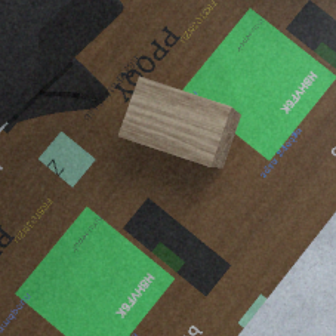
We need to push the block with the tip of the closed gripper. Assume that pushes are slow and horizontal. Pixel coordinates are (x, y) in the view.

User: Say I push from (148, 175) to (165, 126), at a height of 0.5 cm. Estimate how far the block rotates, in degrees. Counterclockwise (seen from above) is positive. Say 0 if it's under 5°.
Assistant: -36
